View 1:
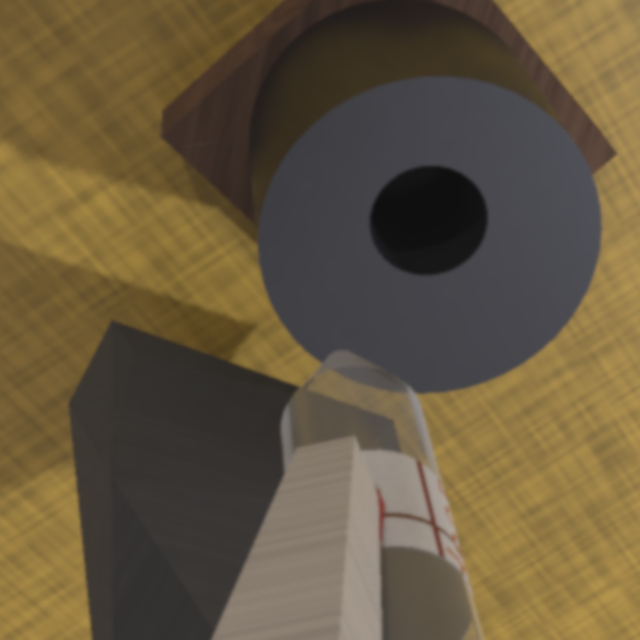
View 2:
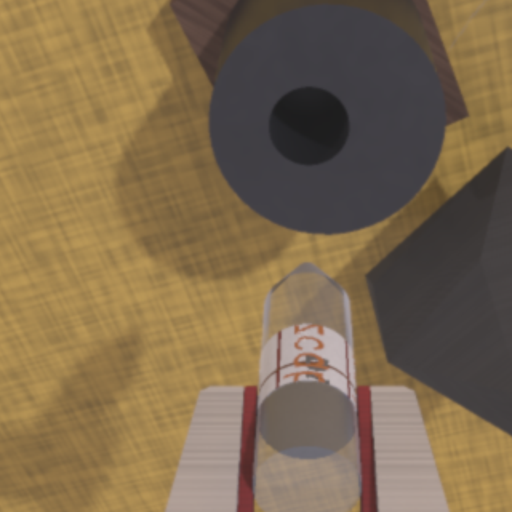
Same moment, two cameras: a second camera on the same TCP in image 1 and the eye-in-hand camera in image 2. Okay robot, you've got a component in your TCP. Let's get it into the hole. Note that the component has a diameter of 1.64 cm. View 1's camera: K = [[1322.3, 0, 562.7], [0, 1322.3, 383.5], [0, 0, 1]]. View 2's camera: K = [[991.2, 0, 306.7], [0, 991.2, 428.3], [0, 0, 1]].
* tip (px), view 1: [341, 364]
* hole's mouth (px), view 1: [429, 221]
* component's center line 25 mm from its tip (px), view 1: [362, 477]
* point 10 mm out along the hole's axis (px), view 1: [439, 250]
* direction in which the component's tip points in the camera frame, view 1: [-0.23, -0.50, 0.83]
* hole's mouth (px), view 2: [309, 127]
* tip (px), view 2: [307, 271]
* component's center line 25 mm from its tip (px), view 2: [307, 340]
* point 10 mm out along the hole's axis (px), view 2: [309, 145]
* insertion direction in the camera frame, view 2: [0.00, -0.63, 0.78]
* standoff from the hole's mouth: 33 mm
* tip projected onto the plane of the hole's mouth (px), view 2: [307, 196]
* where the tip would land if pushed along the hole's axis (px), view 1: [321, 252]

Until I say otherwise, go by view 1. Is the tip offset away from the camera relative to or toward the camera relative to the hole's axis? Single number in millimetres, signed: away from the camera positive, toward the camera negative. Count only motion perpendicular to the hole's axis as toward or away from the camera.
1

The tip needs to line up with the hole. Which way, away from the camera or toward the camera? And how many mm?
1 mm toward

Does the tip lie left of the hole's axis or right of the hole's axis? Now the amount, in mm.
16 mm left

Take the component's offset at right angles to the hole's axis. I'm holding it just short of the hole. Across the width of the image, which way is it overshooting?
To the left.
